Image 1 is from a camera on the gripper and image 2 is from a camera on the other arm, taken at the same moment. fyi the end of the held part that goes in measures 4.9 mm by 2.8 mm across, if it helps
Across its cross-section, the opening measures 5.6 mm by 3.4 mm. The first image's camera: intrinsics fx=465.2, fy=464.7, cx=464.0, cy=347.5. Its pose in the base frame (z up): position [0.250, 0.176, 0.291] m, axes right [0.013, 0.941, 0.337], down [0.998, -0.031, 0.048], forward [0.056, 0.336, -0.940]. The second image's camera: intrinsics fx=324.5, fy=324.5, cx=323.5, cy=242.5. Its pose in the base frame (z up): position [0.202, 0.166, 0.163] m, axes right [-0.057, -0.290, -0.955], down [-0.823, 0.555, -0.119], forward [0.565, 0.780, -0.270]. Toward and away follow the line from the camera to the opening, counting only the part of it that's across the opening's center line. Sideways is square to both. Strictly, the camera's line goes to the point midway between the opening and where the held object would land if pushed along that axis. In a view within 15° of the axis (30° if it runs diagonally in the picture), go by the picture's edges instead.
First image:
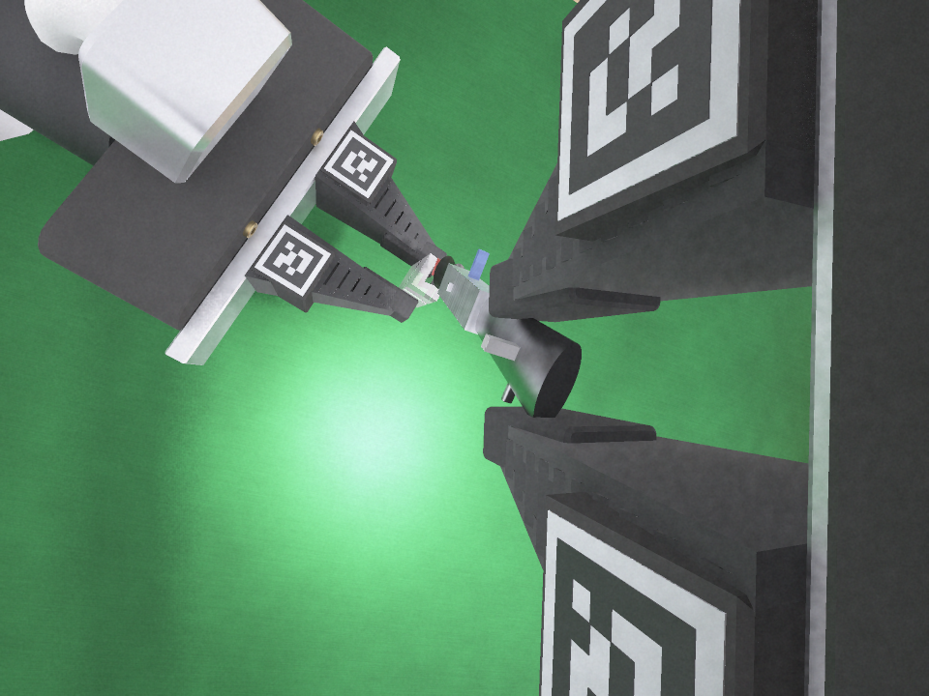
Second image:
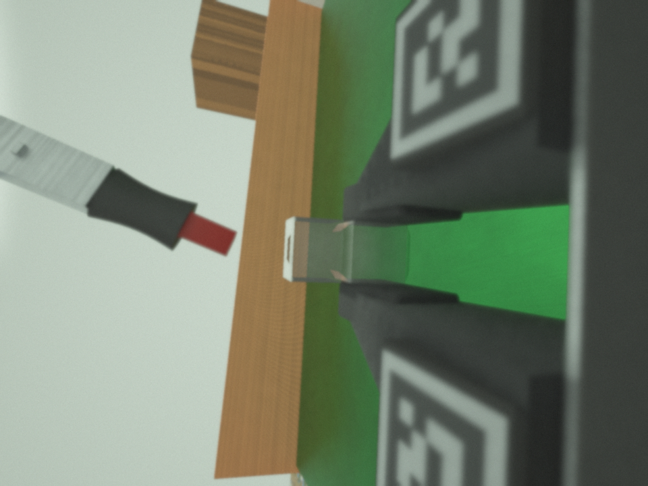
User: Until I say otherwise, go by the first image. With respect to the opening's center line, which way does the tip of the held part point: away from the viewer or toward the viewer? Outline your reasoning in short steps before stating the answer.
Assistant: Tip at (439,267)
50 mm back along its center line: (483,312)
If it were straight, that would be at (525,220)
The difference has a component of 69.5 px toward the viewer
At about 4.86 px/mm, that's 69.5 / 4.86 = 14.3 mm
Its back end leans asin(14.3 / 50) = 17° that way, so its tip points away from the viewer
Answer: away
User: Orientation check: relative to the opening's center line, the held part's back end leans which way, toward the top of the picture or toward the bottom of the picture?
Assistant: down
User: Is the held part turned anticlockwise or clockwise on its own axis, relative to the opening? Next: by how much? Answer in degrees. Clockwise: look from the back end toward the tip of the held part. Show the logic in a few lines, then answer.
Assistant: Across its tip, its midline runs from (436,275) to (442,259)
Matched to the opening, that would run from (434,274) to (444,260)
So it's rolled about 16° anticlockwise
Answer: anticlockwise, 16°
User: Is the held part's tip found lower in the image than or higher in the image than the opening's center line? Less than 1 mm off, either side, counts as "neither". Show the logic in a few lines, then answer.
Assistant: Tip at (439,267), opening at (433,277)
Gap along the axis ≈ 10.4 mm
Pushed straight in, it lands at (428,273)
Its miss has a component of 6.0 px toward the top of the picture
Scale that way ≈ 3.33 px/mm
Offset = 6.0 / 3.33 = 1.8 mm
Answer: higher
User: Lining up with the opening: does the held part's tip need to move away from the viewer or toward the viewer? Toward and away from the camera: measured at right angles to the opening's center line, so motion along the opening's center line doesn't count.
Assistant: away
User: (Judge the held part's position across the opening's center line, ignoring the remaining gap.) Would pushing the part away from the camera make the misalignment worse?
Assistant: No
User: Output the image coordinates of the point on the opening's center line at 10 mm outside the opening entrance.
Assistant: (444,271)
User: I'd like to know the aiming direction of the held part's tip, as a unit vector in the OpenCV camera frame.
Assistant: [-0.21, -0.32, 0.92]
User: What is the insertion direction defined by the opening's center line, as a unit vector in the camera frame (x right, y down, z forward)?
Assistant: [-0.37, 0.01, 0.93]
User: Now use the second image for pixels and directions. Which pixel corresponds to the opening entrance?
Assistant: (288,248)
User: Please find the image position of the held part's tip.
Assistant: (231,246)
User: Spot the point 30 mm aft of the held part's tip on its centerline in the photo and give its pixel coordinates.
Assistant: (48,168)
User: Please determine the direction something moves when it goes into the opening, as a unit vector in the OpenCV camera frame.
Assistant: [0.96, 0.05, 0.27]
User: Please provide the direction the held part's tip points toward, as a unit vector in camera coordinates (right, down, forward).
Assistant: [0.89, 0.41, 0.20]
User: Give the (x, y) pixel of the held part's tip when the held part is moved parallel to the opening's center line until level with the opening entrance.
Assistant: (290,249)
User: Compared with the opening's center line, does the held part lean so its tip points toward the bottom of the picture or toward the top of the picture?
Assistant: down
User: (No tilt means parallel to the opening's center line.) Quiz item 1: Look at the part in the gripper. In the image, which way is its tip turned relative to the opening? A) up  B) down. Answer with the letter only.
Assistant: B
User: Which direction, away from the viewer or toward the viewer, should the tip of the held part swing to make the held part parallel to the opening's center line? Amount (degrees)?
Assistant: away, 3°
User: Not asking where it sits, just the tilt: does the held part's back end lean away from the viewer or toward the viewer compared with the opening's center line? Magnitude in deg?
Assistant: away, 3°
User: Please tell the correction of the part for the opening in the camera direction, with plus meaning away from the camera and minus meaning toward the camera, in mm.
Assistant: +2.0 mm
